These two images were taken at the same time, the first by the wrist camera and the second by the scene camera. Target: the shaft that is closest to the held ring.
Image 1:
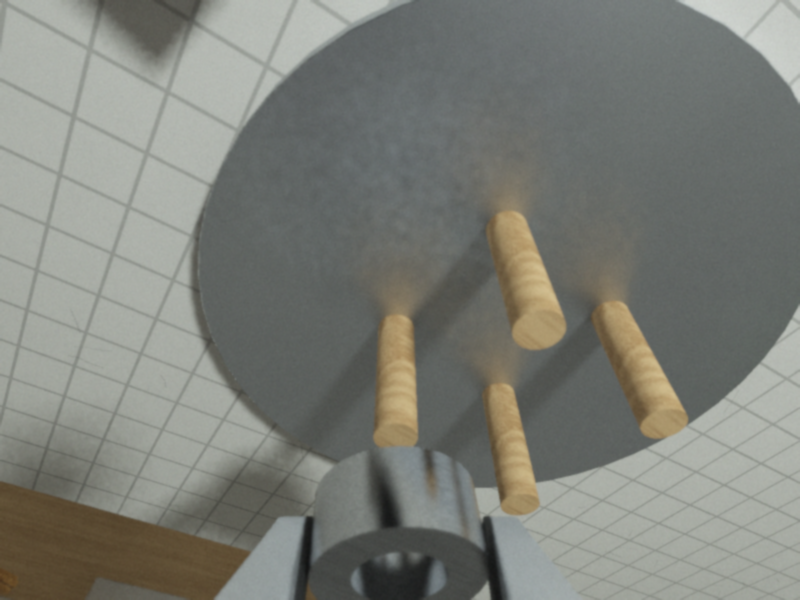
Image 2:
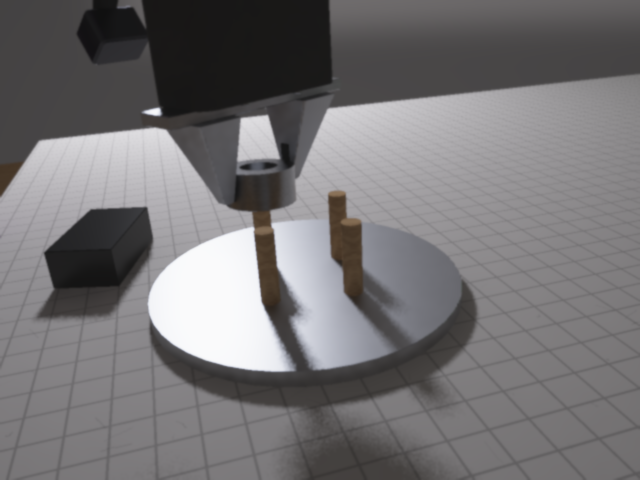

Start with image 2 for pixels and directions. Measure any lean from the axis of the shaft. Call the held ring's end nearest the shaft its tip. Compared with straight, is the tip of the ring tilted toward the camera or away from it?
The tip is tilted 4° toward the camera.
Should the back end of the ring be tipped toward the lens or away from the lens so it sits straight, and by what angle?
Toward the lens, 4°
